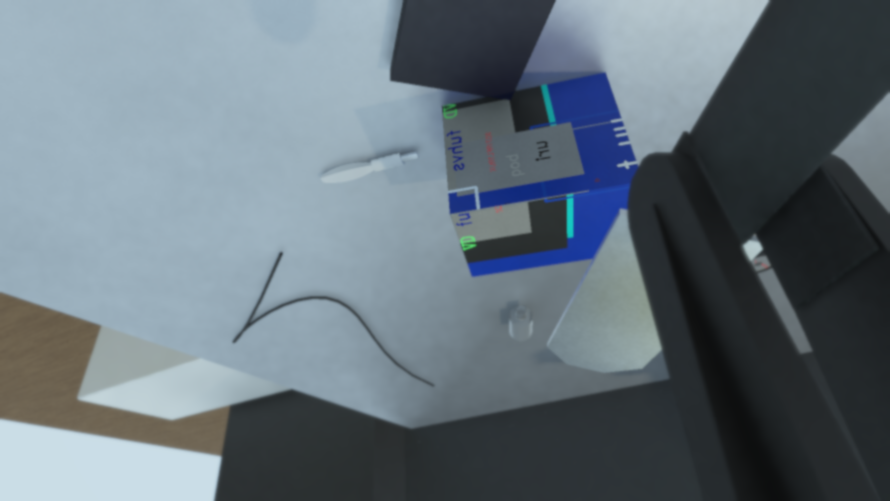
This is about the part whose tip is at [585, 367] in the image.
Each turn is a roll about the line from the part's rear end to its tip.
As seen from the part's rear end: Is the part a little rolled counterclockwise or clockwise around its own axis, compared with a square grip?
clockwise
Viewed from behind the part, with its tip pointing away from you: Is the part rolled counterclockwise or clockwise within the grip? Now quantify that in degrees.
16 deg clockwise
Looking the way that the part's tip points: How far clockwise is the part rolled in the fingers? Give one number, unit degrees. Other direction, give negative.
16
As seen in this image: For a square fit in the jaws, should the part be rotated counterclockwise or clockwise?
counterclockwise
